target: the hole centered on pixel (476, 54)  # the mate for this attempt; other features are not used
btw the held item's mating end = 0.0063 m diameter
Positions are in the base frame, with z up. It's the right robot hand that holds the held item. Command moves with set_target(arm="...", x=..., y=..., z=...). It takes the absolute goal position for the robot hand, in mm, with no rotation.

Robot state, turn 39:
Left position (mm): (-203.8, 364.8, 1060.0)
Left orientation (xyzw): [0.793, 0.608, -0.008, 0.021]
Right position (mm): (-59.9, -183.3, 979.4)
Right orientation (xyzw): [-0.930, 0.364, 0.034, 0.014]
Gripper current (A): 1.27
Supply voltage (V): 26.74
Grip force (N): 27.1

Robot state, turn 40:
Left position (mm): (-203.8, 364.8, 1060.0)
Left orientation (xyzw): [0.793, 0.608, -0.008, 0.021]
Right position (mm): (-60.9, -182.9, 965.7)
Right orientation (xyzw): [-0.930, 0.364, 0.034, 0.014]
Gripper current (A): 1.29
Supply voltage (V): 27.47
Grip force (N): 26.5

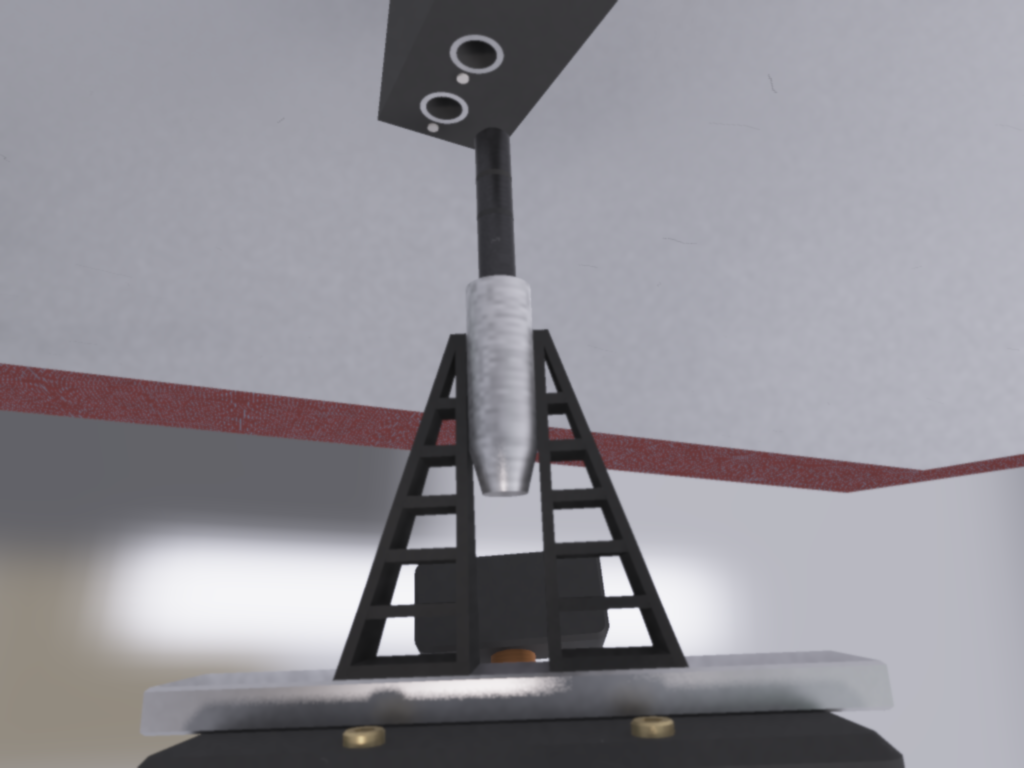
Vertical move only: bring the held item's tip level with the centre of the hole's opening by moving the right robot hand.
set_target(arm="right", x=-60.9, y=-182.9, z=960.0)
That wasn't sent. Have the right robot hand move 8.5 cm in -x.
set_target(arm="right", x=-145.9, y=-182.9, z=965.7)
